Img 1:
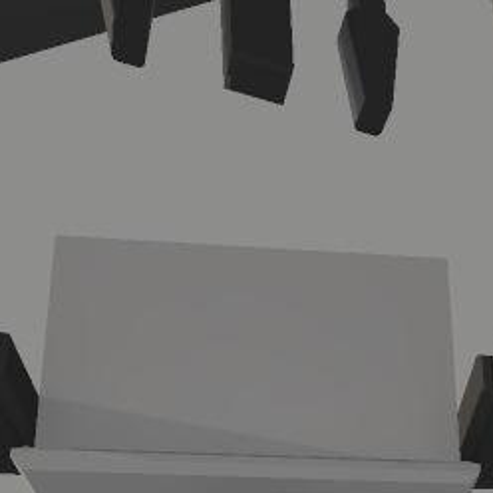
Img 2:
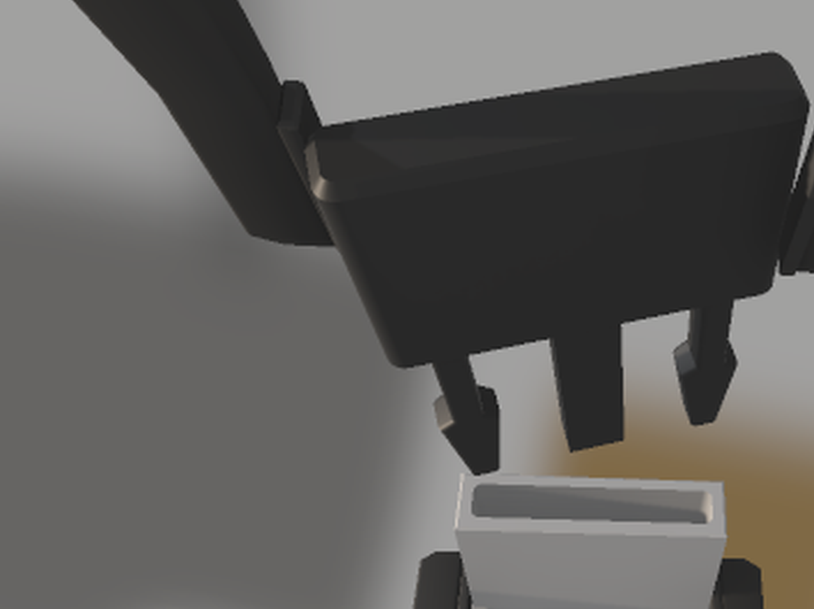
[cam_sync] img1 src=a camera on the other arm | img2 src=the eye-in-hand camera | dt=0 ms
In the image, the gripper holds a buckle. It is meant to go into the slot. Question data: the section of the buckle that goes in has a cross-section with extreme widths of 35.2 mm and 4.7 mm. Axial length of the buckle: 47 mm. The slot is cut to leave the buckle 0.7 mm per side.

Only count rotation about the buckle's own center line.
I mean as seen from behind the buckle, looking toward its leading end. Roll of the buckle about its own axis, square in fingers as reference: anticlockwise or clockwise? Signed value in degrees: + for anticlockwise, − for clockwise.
15.5

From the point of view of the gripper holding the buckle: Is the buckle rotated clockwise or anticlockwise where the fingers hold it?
anticlockwise

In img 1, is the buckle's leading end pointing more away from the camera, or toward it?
toward
